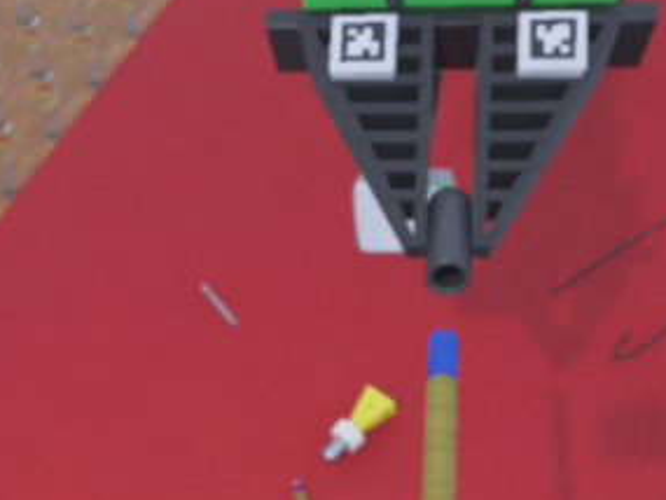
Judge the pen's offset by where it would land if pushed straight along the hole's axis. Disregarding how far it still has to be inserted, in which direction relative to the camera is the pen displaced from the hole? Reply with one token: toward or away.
away
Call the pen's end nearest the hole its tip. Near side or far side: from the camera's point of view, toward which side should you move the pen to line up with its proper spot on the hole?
Near side
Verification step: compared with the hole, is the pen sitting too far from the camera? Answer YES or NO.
YES
